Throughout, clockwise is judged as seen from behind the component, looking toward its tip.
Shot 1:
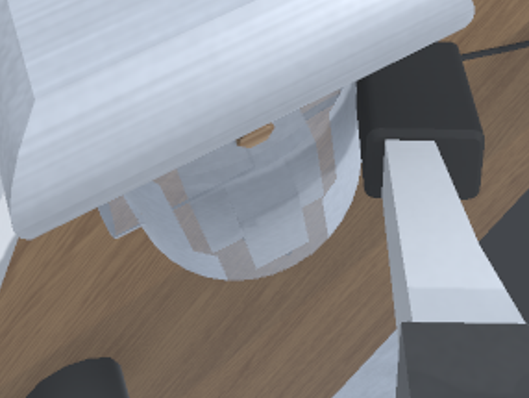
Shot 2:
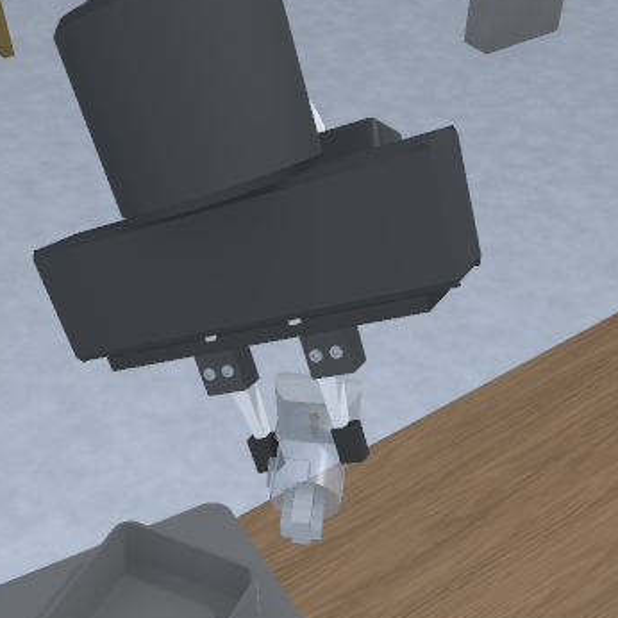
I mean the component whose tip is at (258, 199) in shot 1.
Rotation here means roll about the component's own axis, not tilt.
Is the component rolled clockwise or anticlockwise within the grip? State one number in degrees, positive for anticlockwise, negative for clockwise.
26
